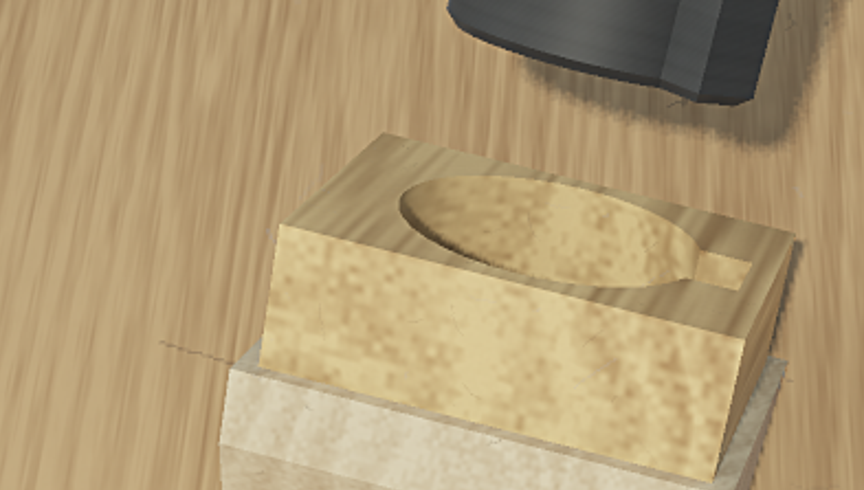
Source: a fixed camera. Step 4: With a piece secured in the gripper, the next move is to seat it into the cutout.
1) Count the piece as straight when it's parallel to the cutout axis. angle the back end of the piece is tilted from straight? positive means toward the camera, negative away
-7°

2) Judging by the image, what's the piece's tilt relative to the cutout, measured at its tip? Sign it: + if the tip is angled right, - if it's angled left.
-3°

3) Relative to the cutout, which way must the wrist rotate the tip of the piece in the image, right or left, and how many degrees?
Right, 3 degrees

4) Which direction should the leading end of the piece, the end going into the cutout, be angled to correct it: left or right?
right

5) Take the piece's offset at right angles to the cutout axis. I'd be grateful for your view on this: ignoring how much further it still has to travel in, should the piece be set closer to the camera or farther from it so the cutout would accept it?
closer
